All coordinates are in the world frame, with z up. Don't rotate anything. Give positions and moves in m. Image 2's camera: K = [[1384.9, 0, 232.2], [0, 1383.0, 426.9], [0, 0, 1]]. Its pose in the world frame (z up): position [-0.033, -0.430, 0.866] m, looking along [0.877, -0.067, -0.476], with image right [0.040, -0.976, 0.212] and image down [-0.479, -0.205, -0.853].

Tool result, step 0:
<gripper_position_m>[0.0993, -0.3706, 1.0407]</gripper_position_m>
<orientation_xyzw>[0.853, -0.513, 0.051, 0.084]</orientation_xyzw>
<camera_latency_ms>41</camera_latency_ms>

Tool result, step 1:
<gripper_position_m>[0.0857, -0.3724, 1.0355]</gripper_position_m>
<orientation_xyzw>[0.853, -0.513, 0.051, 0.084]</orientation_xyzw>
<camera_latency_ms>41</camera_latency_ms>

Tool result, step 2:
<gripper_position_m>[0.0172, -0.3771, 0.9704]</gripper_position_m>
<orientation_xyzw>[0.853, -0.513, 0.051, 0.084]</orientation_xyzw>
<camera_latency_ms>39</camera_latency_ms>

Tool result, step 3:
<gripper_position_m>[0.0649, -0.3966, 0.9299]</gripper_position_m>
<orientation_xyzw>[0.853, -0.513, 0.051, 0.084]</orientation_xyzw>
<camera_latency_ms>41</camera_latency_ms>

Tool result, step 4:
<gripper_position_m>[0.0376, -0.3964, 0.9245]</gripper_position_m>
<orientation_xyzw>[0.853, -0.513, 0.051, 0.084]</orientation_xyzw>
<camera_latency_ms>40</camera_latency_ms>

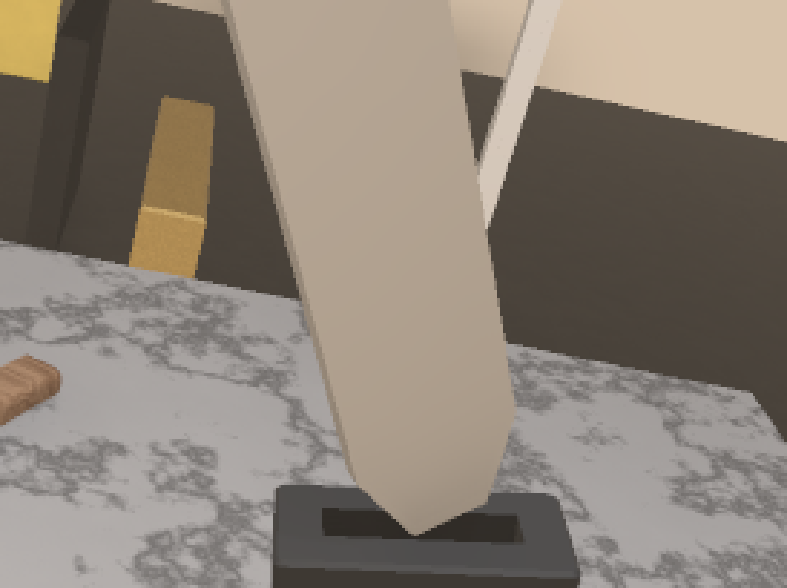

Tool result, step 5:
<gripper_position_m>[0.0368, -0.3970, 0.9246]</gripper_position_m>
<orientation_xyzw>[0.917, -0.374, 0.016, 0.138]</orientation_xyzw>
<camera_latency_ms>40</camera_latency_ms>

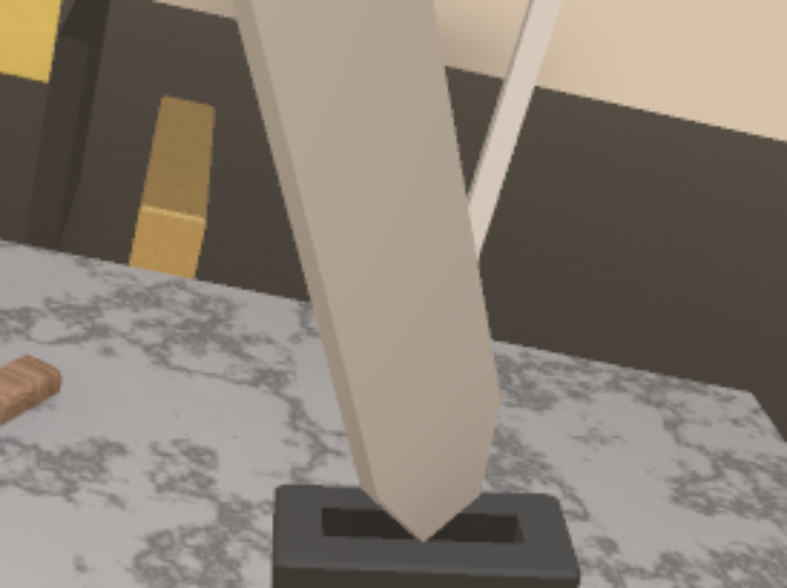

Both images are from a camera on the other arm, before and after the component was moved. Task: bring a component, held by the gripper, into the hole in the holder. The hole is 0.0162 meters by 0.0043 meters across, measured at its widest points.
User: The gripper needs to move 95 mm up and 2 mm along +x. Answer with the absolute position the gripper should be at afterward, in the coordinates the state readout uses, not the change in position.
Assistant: [0.0388, -0.3970, 1.0196]
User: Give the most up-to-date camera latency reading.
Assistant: 40 ms
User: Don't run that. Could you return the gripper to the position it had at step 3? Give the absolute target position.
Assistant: [0.0649, -0.3966, 0.9299]
